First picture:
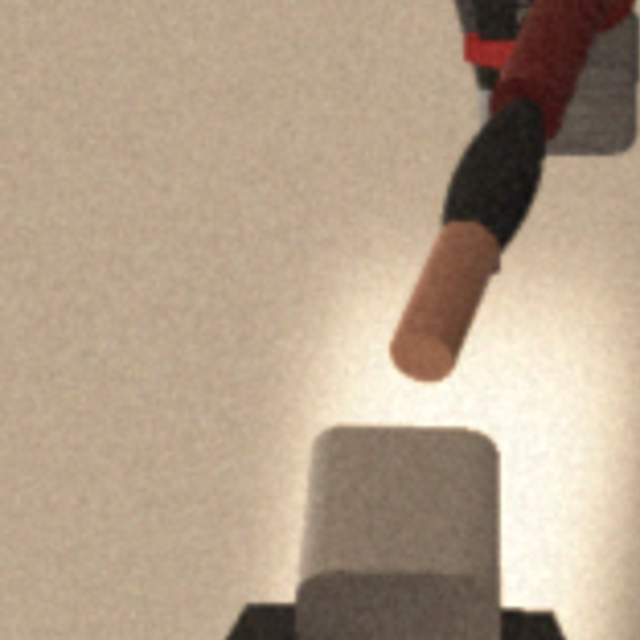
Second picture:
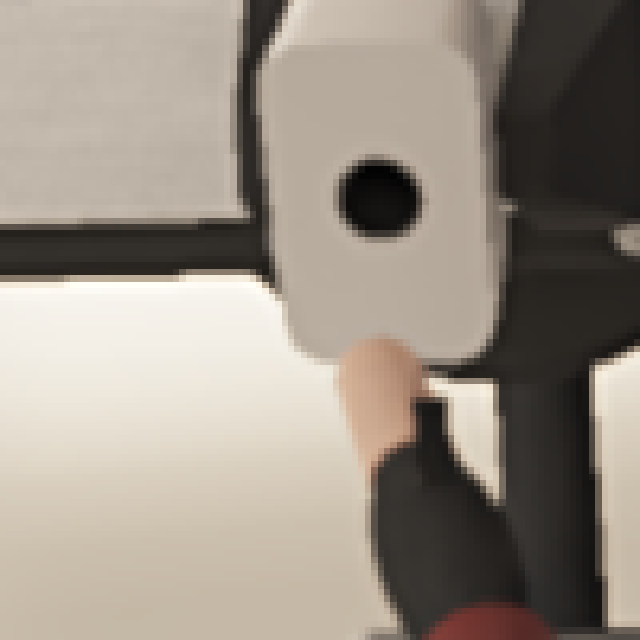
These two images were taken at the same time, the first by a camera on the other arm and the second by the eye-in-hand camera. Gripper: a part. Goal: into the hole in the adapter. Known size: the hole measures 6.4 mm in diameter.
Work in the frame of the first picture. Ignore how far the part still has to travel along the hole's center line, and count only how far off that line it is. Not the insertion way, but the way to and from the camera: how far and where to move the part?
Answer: 7.7 mm farther from the camera
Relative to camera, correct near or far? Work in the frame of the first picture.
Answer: Far
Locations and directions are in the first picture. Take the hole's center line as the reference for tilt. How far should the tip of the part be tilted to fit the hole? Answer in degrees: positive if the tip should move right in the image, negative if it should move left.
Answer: +14°
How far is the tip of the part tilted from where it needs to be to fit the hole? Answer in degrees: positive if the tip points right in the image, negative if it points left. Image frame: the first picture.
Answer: -14°
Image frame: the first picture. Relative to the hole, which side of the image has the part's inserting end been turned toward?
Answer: Left
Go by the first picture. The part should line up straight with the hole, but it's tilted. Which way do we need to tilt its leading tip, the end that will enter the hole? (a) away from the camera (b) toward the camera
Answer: b
